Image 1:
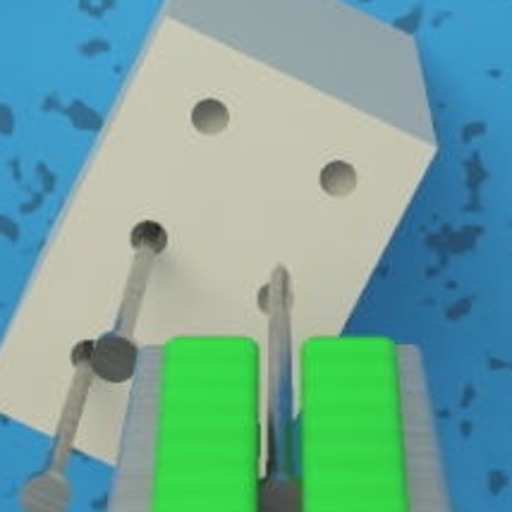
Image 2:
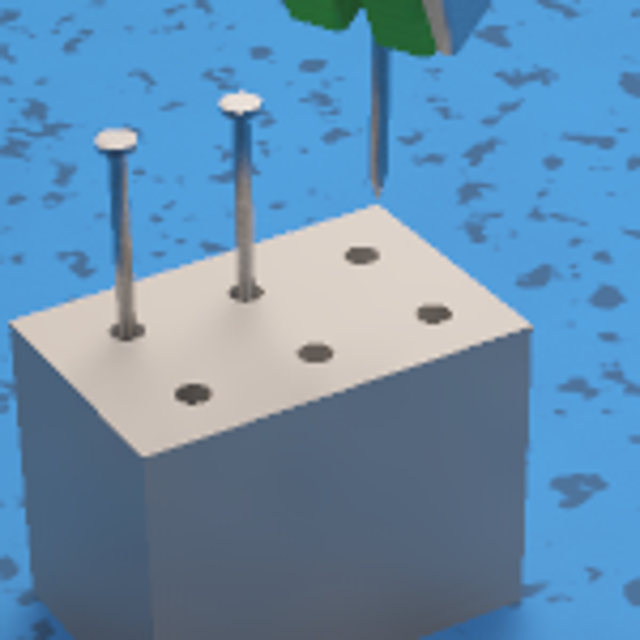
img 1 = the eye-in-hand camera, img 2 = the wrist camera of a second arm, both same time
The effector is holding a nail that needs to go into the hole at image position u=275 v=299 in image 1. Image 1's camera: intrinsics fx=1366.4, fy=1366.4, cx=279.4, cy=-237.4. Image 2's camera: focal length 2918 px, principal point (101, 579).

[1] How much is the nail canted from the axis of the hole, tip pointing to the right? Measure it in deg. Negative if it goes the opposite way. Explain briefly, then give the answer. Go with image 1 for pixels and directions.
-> Tip at (279, 263)
30 mm back along its center line: (279, 446)
If it were straight, that would be at (267, 443)
The difference has a component of 12.6 px to the right
At about 12.67 px/mm, that's 12.6 / 12.67 = 1.0 mm
Its rear end leans asin(1.0 / 30) = 2° that way, so its tip points to the left
Final answer: -2
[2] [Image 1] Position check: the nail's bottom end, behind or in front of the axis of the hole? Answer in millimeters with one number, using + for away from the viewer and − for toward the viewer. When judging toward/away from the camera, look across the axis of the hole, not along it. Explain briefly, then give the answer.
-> Image 1: tip at (279, 263), hole at (275, 299)
Image 2: tip at (377, 198), hole at (315, 353)
Let g be the gap along the axis, d the offset away from image 1's camera, and s the offset to the right in image 1
s ≈ 0.2 mm
In image 1 it looks -3.4 mm out along the axis: 0.47 g + 0.88 d = -3.4
In image 2 it looks 17.3 mm out along the axis: 0.85 g - 0.42 d - 0.32 s = 17.3
Solving: g = 14.7 mm, d = -11.7 mm
Final answer: -11.7
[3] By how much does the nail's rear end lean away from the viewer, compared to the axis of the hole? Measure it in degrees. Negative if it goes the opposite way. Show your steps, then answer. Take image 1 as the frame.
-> If it were straight, the nail would be seen about 27° from end-on
It's seen about 27° from end-on
Its rear end leans 27 - 27 = 0°
Final answer: 0
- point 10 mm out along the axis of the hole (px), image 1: (272, 347)
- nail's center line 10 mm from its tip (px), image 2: (379, 120)
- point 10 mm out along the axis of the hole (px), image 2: (314, 277)
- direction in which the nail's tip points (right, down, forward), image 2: [0.03, 0.79, 0.61]
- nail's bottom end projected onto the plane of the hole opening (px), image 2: (377, 309)
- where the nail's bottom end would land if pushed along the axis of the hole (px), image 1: (284, 200)
